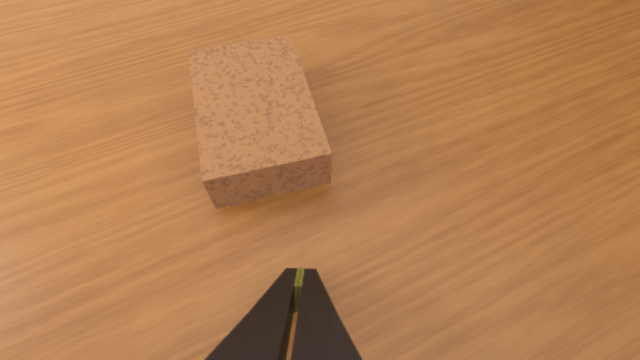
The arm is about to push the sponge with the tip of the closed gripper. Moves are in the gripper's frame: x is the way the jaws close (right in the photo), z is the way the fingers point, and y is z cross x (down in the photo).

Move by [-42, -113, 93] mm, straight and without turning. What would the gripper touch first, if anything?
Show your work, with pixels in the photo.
Path of the gripper's tip: [301, 279] to [248, 67]
Height above the table: 5 mm to 5 mm
After 46 mm, a finger hits the sponge at [267, 186].
Answer: The sponge

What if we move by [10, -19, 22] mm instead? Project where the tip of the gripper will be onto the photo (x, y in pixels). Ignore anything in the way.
[322, 227]
